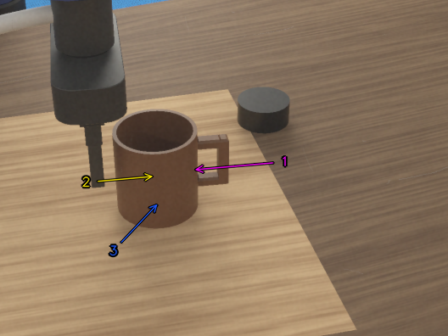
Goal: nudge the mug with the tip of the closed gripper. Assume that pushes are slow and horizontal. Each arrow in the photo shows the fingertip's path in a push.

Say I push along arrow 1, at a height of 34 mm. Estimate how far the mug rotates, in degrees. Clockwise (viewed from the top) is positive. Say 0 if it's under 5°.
0
